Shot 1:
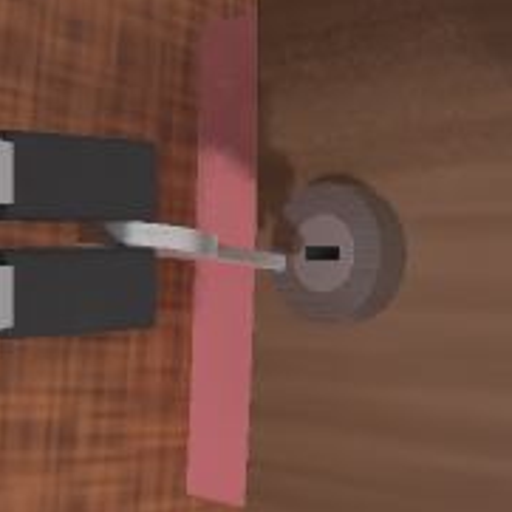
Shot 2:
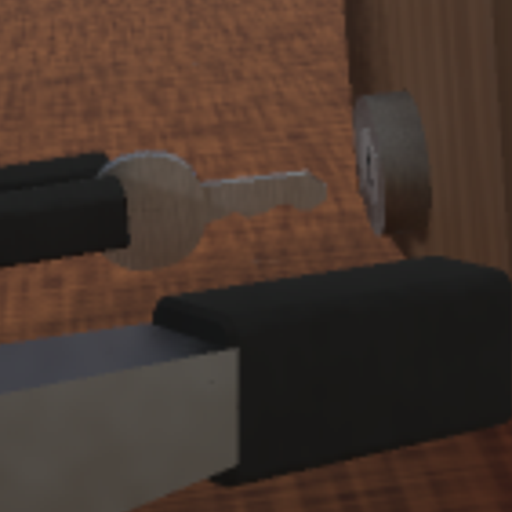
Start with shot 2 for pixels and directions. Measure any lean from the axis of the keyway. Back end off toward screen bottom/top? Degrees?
Toward screen top, 1.5°

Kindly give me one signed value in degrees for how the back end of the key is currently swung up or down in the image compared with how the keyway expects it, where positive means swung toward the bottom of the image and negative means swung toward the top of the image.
-1.5°

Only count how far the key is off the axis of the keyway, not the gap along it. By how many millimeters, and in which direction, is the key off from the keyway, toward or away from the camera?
1.2 mm toward the camera

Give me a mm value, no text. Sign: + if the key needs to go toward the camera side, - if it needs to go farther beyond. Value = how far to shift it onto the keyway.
-1.2

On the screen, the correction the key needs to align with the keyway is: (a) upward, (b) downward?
(a) upward

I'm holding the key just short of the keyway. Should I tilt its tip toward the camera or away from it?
Away from the camera.

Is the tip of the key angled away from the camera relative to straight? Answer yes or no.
no
